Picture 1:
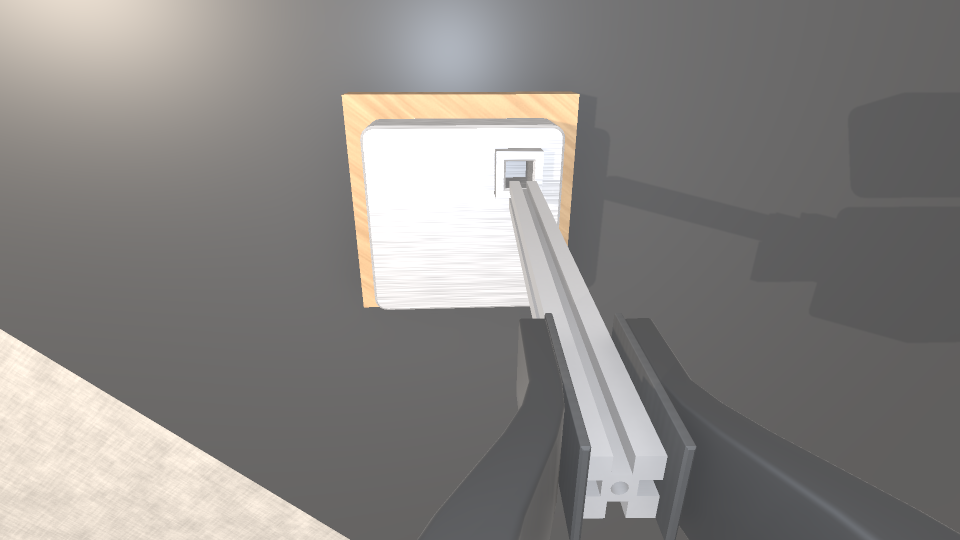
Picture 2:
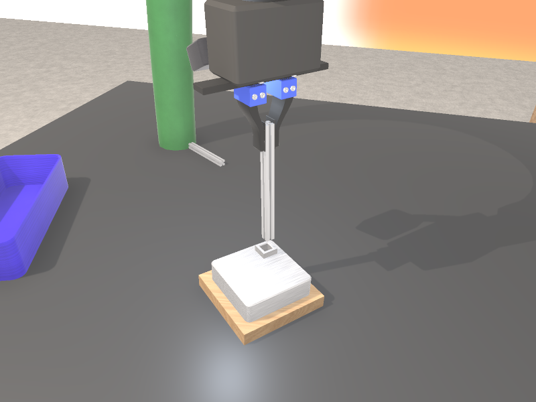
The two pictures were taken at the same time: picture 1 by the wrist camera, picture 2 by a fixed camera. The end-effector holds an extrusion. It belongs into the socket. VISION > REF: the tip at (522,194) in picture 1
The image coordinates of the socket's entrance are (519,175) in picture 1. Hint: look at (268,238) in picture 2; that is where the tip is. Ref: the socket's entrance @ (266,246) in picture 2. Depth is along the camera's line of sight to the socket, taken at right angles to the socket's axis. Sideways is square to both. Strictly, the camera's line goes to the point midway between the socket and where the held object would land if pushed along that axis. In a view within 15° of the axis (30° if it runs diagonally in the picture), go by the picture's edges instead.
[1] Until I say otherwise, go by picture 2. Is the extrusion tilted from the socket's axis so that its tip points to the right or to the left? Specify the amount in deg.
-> right, 2°
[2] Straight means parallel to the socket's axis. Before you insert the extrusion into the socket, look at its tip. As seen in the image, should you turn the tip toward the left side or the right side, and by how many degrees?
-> The left side, 2 degrees
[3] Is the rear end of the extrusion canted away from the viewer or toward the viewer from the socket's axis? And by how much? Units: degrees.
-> toward, 1°
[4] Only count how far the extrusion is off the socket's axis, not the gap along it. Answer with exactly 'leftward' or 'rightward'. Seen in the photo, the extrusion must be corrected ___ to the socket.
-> leftward
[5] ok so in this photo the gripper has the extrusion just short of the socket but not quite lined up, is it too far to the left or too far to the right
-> too far to the right
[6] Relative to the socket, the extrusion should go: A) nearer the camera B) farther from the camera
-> B
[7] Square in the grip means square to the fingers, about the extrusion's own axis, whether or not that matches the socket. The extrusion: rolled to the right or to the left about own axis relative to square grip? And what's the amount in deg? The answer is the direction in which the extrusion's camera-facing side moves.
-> 0°
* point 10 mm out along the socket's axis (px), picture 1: (522,181)
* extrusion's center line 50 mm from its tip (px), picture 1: (537,240)
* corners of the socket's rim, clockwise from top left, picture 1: (506,161), (533,161), (532,188), (505,188)
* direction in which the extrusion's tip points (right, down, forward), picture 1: [-0.01, -0.40, 0.92]
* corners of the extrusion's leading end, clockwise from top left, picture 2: (261,237), (269,234), (274,238), (266,241)
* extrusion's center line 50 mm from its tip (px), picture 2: (267,200)
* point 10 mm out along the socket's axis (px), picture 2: (266,239)
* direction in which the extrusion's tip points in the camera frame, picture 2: [0.01, 0.84, 0.54]
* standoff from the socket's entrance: 1.5 cm
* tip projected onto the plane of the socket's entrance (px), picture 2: (267,248)
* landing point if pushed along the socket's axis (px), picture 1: (517,184)
